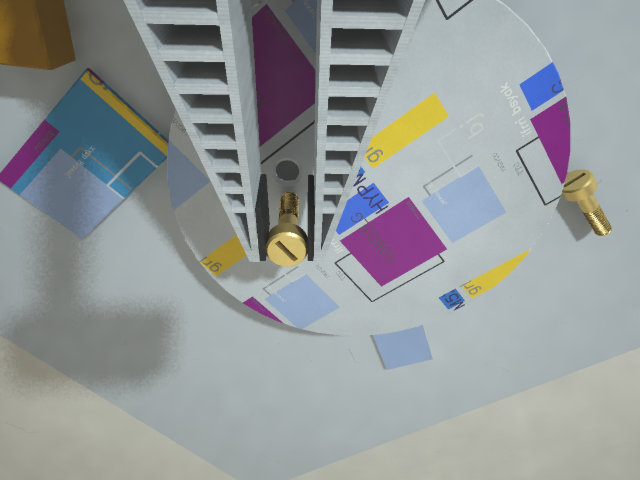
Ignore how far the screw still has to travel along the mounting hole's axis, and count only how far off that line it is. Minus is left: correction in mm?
-1.7 mm
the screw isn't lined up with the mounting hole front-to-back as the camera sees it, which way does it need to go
forward, toward the camera
